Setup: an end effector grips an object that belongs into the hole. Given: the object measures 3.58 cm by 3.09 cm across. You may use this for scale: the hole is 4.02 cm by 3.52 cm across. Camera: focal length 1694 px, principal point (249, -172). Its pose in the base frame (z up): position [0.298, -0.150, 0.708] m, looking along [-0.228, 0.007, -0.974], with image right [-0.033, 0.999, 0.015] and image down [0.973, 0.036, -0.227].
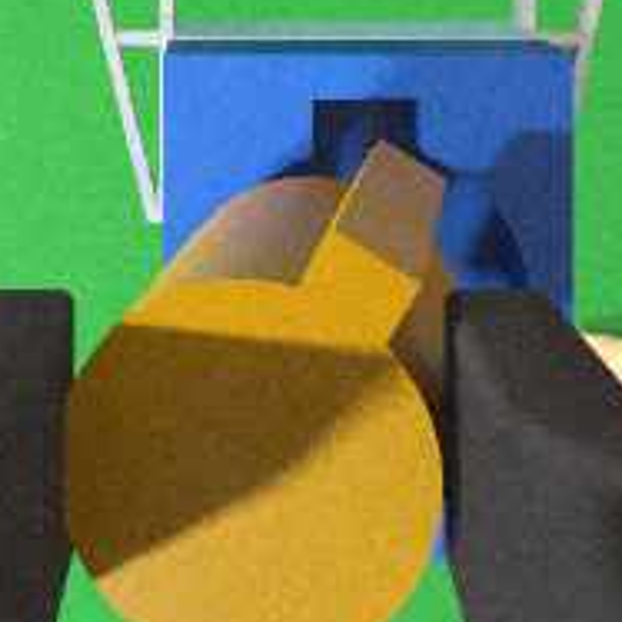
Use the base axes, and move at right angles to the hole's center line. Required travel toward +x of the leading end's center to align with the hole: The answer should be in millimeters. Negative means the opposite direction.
0.0
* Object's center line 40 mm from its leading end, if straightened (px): (338, 458)

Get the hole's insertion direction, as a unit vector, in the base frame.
[-0.20, 0.00, -0.98]

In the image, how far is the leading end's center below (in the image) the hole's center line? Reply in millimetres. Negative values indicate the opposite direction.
-0.2
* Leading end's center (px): (313, 325)

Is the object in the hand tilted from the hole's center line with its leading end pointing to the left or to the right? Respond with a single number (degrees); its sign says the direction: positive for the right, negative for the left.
10.0
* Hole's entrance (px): (368, 307)

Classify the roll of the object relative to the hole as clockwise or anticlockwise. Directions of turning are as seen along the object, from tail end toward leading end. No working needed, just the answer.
Clockwise

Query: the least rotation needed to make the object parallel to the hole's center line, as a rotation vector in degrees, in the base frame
[-10, -1, 2]
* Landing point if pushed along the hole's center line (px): (310, 305)
